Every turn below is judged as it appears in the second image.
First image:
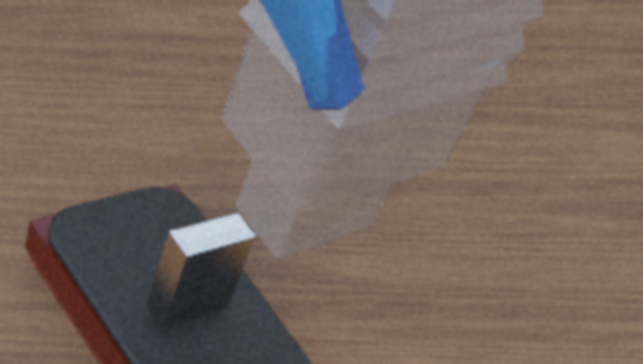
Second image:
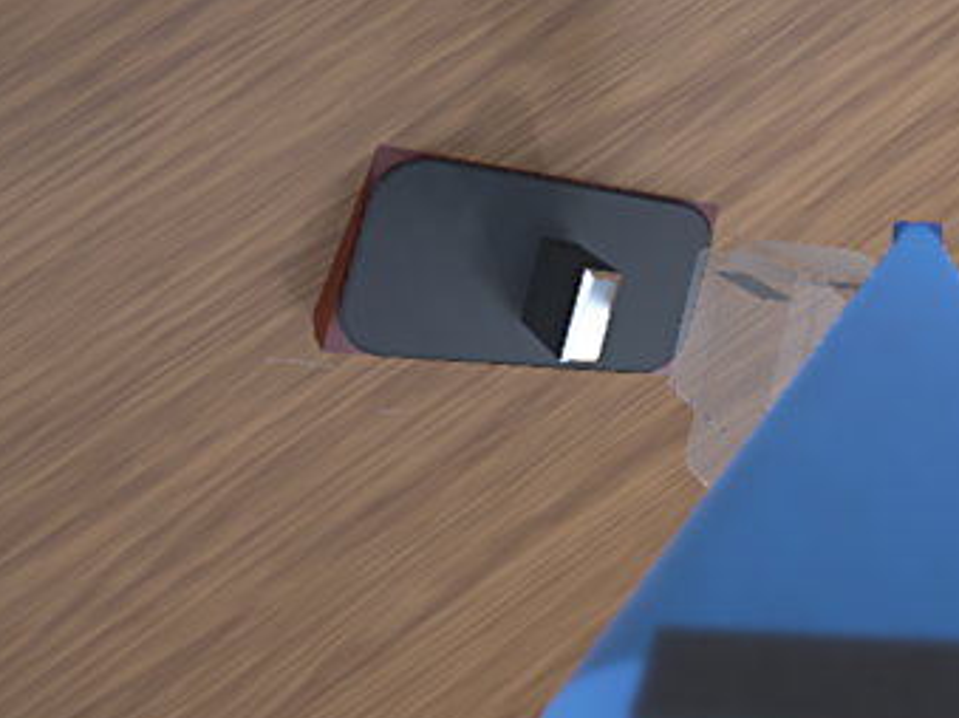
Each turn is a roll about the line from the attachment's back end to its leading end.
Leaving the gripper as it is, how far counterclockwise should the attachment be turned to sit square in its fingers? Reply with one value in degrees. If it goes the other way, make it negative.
18
